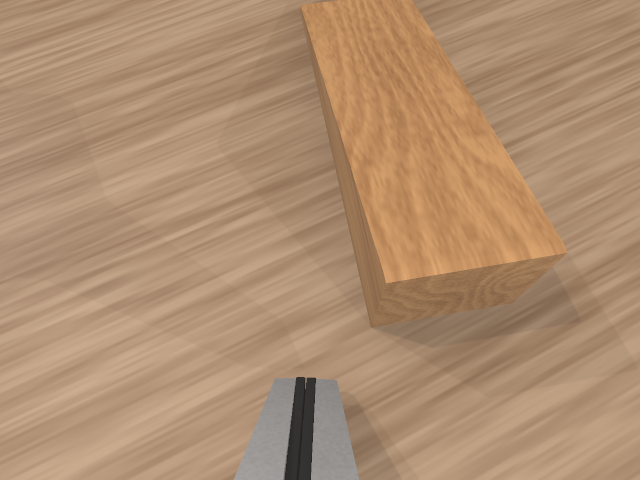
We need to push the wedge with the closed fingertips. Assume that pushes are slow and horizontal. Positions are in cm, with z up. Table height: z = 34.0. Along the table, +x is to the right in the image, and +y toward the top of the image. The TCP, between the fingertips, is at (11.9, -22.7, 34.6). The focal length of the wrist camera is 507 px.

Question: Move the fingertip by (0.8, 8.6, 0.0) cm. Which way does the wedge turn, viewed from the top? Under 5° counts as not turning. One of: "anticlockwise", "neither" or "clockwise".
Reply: clockwise

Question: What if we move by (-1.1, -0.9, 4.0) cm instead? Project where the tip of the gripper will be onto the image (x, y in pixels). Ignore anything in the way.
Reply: (201, 413)
